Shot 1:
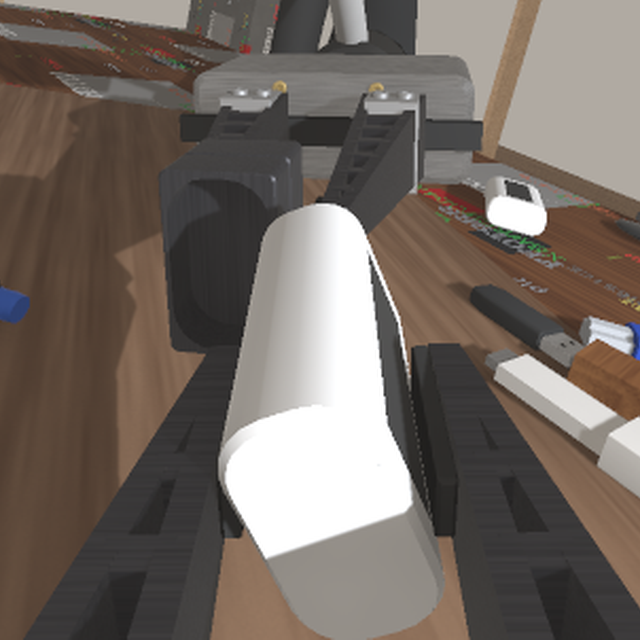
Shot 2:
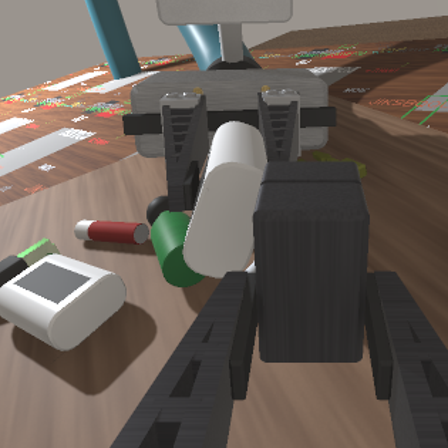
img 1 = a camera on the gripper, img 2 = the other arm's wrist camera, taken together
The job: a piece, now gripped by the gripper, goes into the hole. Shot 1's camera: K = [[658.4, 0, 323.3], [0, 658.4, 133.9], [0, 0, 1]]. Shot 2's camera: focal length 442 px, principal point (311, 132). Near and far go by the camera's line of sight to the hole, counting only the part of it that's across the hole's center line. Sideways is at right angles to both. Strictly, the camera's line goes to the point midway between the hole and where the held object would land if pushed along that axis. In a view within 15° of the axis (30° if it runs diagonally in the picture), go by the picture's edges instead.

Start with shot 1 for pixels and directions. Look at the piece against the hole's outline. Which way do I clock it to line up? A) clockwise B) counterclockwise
A

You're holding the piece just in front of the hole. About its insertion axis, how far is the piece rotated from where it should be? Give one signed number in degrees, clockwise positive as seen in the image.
-20°

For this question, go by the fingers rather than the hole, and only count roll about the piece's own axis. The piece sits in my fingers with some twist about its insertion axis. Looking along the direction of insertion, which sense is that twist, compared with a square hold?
Counterclockwise

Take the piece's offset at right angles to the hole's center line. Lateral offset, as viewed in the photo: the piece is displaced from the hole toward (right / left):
Right

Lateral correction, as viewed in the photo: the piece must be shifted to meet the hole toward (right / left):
Left

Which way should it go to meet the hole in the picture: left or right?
Left

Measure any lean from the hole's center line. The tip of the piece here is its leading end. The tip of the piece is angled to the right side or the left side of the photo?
It is angled to the left side.

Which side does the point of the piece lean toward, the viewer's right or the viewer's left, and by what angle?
The viewer's left, 10°

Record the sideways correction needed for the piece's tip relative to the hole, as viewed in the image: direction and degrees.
Right, 10°
